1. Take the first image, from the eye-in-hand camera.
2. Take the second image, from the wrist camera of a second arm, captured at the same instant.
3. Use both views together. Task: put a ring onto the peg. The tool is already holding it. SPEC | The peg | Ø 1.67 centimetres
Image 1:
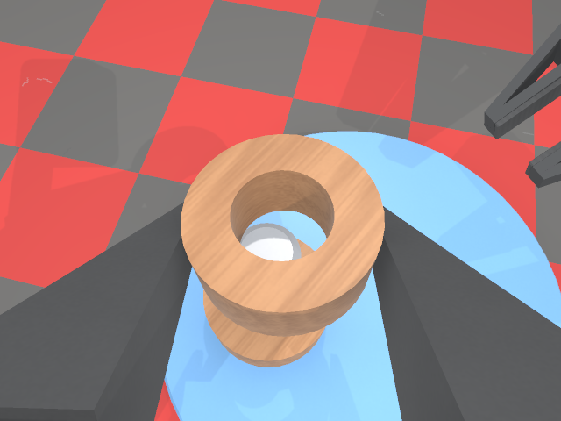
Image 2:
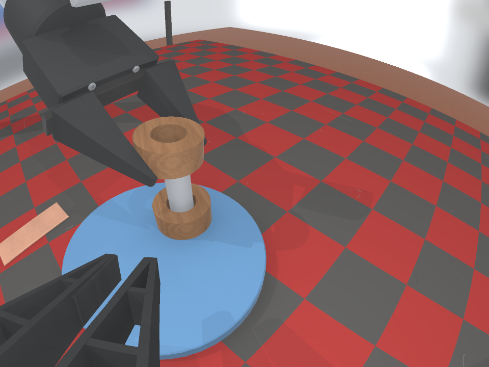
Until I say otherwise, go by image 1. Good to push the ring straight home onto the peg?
Not yet. Tilt the ring's rear end 2.2 degrees to the right and 4.5 degrees toward the viewer, pivoting on its bottom. Shift the ring 4.1 mm to the left. Then guide it straight on.
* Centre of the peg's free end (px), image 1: (266, 251)
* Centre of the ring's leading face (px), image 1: (283, 249)
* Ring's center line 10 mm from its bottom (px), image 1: (282, 229)
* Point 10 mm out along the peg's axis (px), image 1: (265, 235)
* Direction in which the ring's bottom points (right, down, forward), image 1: [0.03, 0.50, 0.86]
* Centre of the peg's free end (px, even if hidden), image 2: (174, 157)
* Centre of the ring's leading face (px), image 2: (169, 157)
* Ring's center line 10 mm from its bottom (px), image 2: (168, 143)
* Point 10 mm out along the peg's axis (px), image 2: (172, 142)
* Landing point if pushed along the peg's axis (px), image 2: (169, 160)
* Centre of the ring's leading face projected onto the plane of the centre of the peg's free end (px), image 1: (283, 251)
